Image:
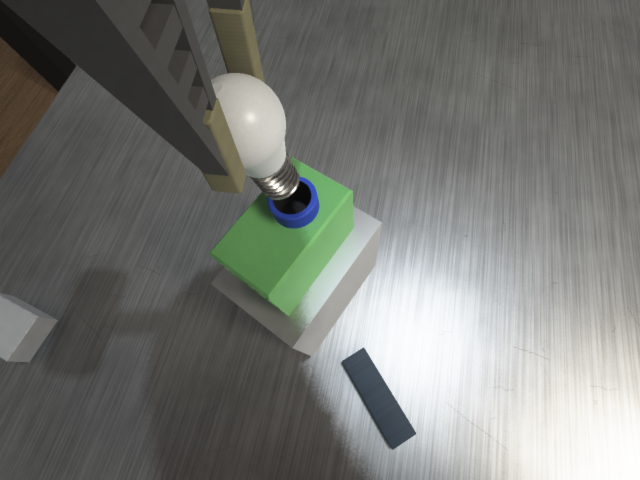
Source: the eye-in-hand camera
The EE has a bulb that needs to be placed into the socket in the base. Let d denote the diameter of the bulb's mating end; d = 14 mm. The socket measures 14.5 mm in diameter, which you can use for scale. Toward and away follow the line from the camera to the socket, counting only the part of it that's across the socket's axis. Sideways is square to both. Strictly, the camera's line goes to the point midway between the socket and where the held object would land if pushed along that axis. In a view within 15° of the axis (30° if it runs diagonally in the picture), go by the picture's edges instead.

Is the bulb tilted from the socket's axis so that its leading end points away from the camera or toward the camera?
Toward

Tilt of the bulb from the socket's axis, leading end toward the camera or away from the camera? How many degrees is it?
Toward, 4°

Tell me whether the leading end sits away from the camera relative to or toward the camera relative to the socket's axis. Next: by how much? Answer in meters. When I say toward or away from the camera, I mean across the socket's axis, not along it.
Away, 0.0007 m

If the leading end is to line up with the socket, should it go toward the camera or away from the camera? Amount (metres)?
Toward, 0.0007 m

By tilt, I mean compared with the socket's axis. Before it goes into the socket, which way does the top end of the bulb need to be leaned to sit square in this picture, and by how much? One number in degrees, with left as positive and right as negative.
-8°
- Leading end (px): (281, 183)
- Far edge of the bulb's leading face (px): (275, 168)
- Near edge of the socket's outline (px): (298, 213)
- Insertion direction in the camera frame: [0.11, 0.38, 0.92]
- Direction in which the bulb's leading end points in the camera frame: [0.26, 0.38, 0.89]
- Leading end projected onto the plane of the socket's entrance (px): (286, 196)
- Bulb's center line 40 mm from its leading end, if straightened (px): (243, 89)
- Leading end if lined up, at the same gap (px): (286, 183)
